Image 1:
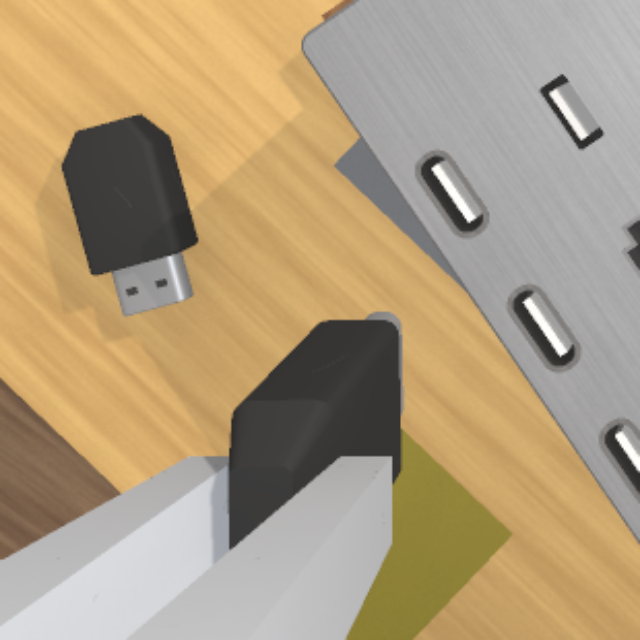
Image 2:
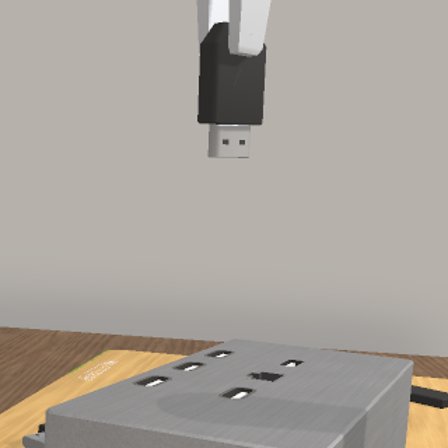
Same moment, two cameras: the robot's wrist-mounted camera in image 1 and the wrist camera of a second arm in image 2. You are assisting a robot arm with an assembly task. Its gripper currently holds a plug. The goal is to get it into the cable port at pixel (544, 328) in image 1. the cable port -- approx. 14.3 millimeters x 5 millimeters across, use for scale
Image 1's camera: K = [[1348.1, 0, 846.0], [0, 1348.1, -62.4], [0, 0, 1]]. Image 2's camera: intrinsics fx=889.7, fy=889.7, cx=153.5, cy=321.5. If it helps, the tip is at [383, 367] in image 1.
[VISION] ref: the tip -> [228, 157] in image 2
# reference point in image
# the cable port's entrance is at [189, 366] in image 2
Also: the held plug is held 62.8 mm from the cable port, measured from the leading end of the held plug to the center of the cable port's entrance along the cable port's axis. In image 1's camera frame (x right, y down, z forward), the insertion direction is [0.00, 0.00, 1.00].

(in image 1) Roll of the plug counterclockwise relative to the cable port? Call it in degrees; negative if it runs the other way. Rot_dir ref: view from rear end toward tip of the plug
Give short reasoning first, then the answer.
Across its tip, its midline runs from [363, 367] to [403, 366]
Matched to the cable port, that would run from [367, 378] to [399, 356]
So it's rolled about 34° clockwise
Final answer: -34

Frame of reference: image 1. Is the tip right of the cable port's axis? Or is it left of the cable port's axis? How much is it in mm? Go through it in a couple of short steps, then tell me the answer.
Tip at [383, 367], cable port at [544, 328]
Gap along the axis ≈ 62.8 mm
Pushed straight in, it lands at [511, 248]
Its miss has a component of 32.3 px left
Scale that way ≈ 5.95 px/mm
Offset = 32.3 / 5.95 = 5.4 mm
Final answer: Left, 5.4 mm

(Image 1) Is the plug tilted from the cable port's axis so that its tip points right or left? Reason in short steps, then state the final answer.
Tip at [383, 367]
30 mm back along its center line: [294, 482]
If it were straight, that would be at [279, 463]
The difference has a component of 14.8 px right
At about 10.08 px/mm, that's 14.8 / 10.08 = 1.5 mm
Its rear end leans asin(1.5 / 30) = 3° that way, so its tip points left
Final answer: Left

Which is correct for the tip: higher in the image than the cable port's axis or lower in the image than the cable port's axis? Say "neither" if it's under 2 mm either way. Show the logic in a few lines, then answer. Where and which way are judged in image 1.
Tip at [383, 367], cable port at [544, 328]
Gap along the axis ≈ 62.8 mm
Pushed straight in, it lands at [511, 248]
Its miss has a component of 80.2 px up in the image
Scale that way ≈ 5.95 px/mm
Offset = 80.2 / 5.95 = 13.5 mm
Final answer: Higher

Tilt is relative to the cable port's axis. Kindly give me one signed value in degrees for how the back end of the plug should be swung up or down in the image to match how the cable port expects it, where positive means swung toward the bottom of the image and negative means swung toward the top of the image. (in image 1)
-4°

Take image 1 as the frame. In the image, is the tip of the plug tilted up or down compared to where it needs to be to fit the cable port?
up
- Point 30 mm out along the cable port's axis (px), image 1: [497, 387]
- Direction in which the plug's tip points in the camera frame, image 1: [-0.05, -0.06, 1.00]
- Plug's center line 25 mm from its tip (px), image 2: [232, 72]
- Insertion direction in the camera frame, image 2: [-0.06, 0.99, 0.14]
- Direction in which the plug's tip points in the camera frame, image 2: [-0.03, 0.98, 0.21]
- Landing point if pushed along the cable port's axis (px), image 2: [215, 360]
